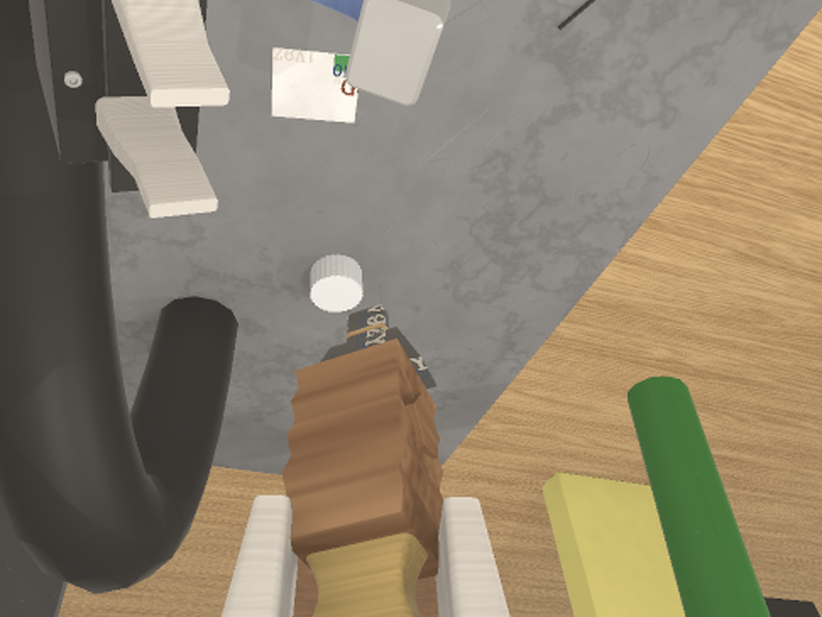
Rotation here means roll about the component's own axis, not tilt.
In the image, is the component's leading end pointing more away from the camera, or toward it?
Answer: away

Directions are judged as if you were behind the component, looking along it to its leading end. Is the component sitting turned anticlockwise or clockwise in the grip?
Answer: anticlockwise

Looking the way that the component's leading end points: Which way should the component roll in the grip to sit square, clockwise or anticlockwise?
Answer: clockwise
